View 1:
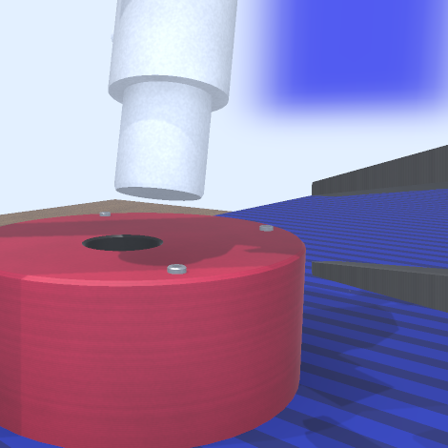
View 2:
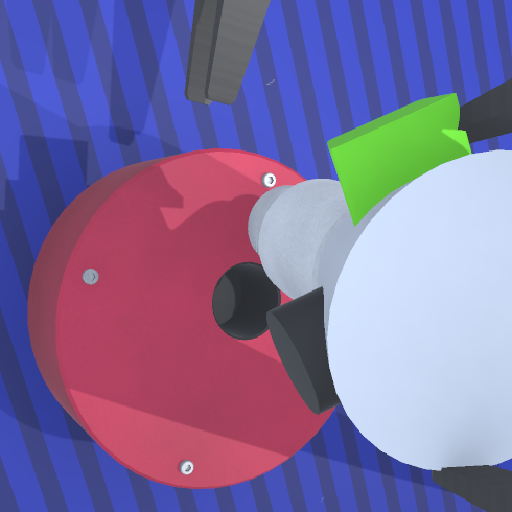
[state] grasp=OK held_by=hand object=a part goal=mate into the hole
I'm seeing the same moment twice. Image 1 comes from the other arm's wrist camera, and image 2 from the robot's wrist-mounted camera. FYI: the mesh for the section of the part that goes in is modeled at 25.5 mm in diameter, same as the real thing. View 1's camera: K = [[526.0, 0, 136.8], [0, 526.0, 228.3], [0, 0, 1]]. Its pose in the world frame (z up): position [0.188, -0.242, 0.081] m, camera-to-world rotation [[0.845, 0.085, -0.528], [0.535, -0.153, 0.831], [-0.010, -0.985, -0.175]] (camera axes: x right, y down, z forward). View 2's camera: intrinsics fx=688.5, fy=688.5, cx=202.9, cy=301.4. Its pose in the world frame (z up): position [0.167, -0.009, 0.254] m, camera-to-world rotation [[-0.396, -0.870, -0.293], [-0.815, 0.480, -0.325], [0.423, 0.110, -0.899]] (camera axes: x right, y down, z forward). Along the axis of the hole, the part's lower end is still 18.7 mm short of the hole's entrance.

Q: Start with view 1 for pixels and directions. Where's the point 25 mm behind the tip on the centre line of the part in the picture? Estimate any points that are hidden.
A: (166,108)
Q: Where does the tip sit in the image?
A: (158,194)
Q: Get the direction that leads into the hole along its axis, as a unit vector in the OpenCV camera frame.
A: [0.01, 0.98, 0.18]
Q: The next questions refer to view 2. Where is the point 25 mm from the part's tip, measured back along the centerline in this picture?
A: (313,238)
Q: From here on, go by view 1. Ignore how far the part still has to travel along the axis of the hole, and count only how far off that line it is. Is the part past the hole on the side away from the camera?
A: No
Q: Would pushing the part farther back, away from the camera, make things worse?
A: No
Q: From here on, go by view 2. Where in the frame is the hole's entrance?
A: (247,301)
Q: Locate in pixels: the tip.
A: (285,225)
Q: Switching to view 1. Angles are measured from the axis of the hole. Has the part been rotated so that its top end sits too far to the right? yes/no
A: yes
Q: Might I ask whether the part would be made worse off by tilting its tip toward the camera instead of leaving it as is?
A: Yes
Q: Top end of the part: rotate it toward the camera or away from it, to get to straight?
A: Toward
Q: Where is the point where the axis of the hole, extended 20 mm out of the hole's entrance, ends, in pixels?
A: (121,182)
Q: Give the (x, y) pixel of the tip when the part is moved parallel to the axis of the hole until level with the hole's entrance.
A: (158,258)
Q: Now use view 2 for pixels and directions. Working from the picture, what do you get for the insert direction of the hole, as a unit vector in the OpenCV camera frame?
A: [-0.42, -0.11, 0.90]
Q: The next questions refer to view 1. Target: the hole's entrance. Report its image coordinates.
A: (122,242)
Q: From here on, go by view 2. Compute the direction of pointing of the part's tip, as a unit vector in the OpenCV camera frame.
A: [-0.21, -0.26, 0.94]
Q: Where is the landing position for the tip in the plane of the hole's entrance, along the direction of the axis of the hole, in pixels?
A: (256,224)
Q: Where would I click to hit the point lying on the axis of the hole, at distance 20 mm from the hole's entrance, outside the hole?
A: (277,308)
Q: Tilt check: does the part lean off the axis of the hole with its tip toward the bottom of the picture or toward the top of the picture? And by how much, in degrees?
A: 10 degrees up
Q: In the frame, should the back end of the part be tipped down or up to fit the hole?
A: up
